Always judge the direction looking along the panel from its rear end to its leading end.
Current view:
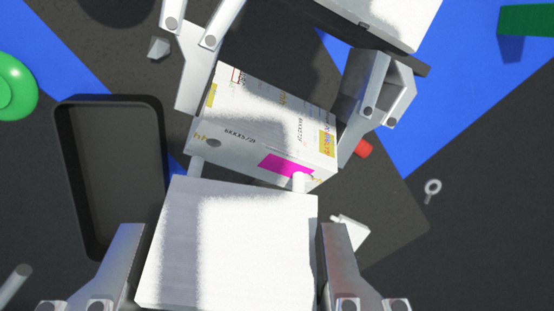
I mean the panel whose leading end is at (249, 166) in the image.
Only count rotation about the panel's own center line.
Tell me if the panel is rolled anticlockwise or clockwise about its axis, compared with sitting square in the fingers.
Clockwise
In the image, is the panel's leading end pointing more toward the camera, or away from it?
Away
